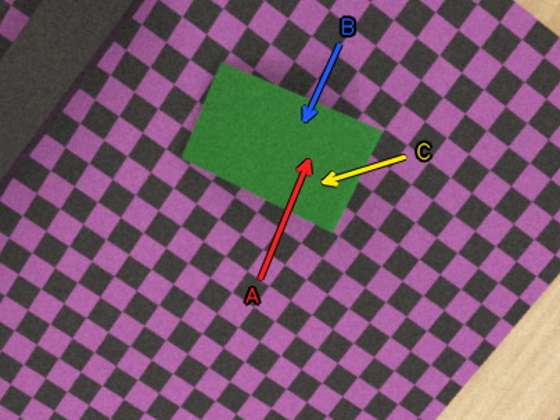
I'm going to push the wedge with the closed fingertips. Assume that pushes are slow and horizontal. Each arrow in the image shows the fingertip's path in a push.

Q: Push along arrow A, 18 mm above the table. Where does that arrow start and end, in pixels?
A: From (260, 278) to (308, 161)

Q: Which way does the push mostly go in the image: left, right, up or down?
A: up

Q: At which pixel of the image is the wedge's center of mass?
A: (294, 153)

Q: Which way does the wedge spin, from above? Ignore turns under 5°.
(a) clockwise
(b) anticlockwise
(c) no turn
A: b
